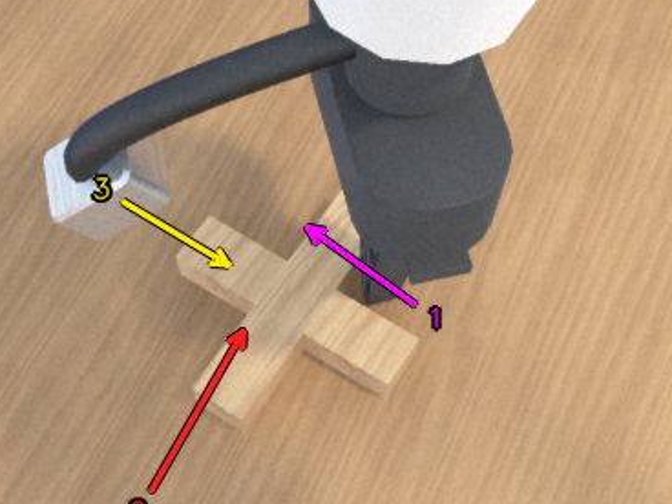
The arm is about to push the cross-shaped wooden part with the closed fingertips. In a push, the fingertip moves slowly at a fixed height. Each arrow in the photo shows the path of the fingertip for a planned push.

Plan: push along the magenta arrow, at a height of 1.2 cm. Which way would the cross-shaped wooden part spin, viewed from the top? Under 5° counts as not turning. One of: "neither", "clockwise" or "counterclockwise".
counterclockwise

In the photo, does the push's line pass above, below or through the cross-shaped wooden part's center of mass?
Above it

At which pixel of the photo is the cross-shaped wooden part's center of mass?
(295, 305)

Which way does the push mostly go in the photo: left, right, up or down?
left
